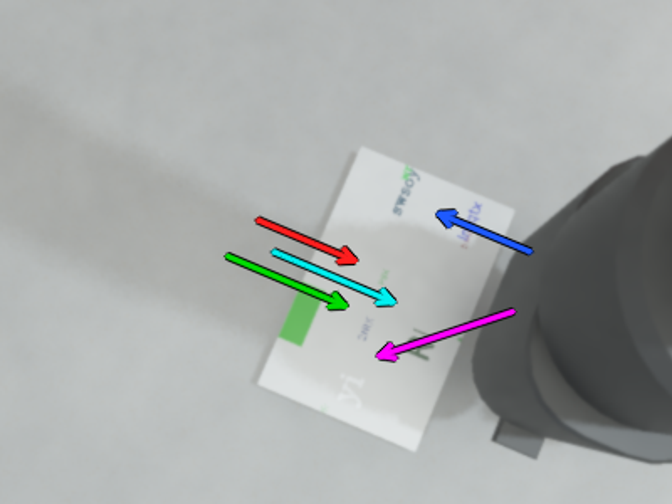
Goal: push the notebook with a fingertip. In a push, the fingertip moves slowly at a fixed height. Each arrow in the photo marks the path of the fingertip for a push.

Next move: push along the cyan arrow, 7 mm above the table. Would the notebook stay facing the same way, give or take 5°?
Yes
